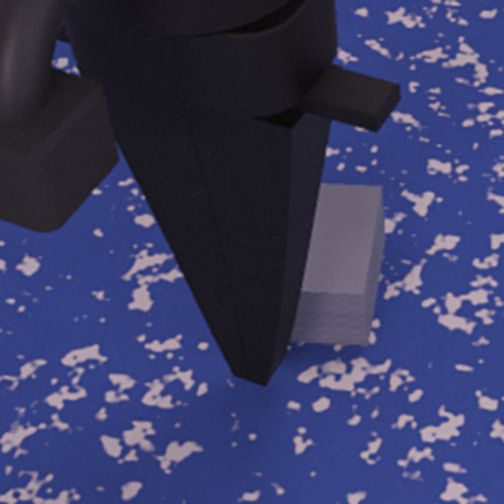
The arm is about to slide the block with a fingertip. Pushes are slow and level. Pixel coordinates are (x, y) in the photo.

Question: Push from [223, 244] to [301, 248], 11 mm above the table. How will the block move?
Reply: It slides, and turns clockwise by about 20° (seen from above).
